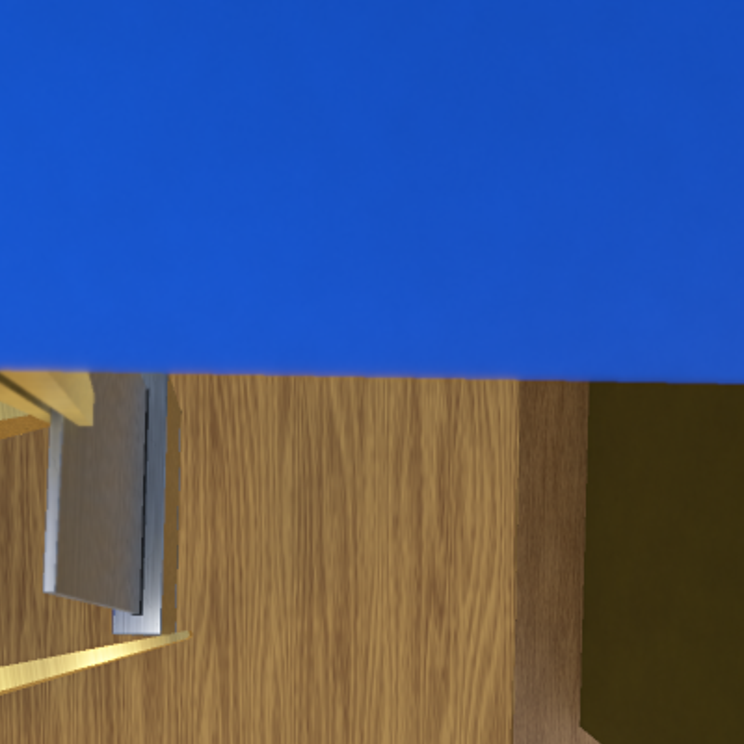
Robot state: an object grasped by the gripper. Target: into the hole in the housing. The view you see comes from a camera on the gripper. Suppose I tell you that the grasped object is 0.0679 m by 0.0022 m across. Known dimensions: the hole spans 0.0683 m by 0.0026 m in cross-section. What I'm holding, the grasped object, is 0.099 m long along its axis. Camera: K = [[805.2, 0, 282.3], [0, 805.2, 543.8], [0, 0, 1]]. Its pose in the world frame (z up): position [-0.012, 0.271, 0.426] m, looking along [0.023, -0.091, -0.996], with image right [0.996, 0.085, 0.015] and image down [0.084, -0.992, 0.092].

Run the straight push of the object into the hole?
Yes. It's lined up and straight, so guide it straight in.

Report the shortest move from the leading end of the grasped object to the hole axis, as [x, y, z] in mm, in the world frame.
[0.0, 0.0, 0.0]

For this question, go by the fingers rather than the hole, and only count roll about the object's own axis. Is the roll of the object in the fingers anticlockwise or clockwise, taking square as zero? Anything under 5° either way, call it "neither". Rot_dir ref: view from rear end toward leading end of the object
neither
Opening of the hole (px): (140, 499)
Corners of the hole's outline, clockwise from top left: (139, 389), (148, 390), (141, 613), (132, 613)
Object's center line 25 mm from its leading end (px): (125, 481)
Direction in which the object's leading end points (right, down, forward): [-0.03, 0.12, 0.99]
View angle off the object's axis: 13°
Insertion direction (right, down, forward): [-0.03, 0.12, 0.99]

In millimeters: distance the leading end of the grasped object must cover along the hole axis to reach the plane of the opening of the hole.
Unclear when looking along the axis: roughly 0 to 9 mm. A look from the side would settle it.
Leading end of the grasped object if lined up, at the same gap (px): (139, 498)
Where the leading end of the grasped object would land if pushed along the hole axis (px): (140, 499)
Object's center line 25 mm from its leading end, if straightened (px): (125, 481)
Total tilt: 0°
